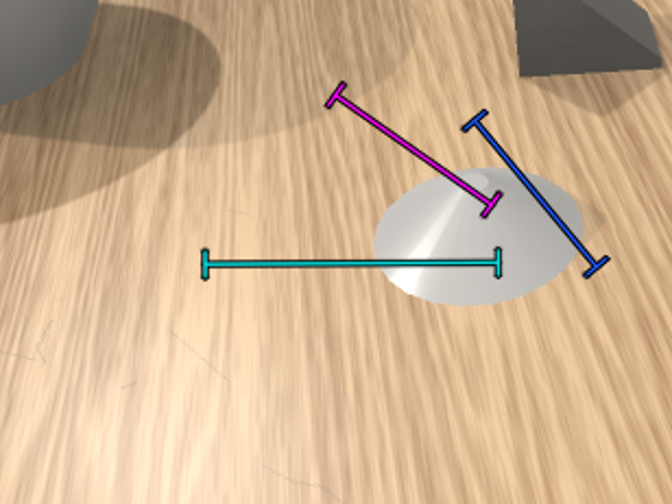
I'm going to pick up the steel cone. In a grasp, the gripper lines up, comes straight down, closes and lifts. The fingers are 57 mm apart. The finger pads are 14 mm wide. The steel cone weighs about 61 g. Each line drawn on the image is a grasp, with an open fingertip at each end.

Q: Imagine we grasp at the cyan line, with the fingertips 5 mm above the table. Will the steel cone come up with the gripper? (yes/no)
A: no
